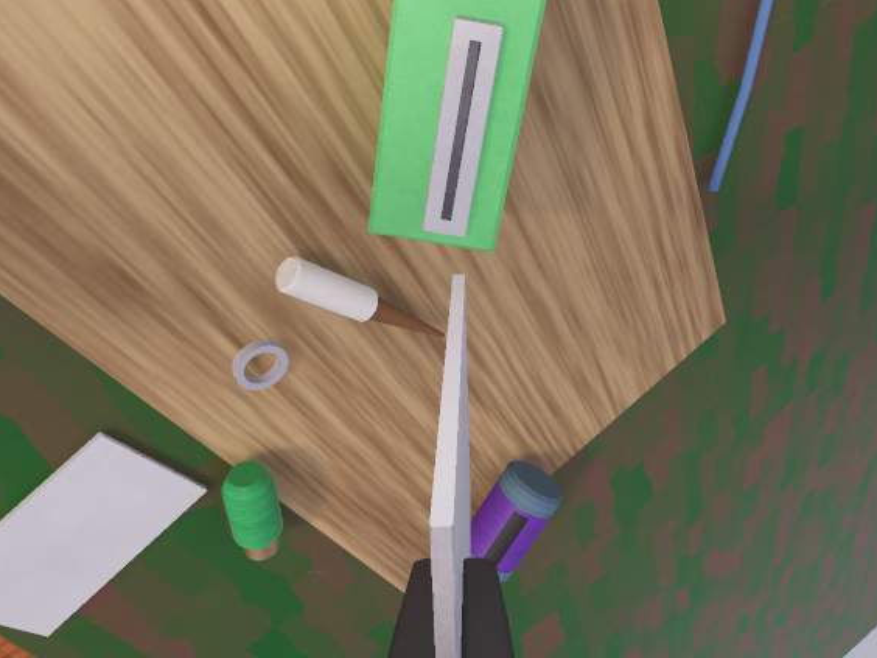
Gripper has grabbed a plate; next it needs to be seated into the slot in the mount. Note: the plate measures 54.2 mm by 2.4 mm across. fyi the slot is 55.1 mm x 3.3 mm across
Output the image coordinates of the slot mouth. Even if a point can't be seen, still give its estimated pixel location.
(459, 135)

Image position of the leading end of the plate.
(462, 395)

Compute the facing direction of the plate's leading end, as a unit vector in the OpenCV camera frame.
[0.01, -0.32, 0.95]

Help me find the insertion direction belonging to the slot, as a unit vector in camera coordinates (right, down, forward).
[0.03, -0.50, 0.86]

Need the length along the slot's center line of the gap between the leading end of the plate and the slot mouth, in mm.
87

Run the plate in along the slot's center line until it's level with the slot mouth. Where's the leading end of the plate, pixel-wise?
(473, 218)

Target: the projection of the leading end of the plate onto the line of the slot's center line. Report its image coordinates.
(441, 287)

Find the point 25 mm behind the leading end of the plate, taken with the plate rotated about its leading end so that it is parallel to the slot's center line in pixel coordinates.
(457, 480)

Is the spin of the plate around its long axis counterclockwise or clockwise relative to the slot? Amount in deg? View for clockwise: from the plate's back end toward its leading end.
11 degrees counterclockwise

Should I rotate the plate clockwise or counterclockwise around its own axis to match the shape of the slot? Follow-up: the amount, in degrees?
11 degrees clockwise

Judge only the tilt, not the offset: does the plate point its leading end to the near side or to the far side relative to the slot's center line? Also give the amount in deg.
11 degrees to the far side

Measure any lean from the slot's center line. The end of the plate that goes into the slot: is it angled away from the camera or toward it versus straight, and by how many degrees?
Away from the camera, 11°

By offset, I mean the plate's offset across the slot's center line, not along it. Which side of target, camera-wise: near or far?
Far.

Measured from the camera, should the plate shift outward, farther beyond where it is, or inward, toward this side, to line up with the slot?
Inward

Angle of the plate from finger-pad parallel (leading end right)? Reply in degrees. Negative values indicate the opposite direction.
0

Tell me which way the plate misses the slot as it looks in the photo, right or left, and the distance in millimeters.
Right, 6 millimeters

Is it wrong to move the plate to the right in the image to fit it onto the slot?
Yes
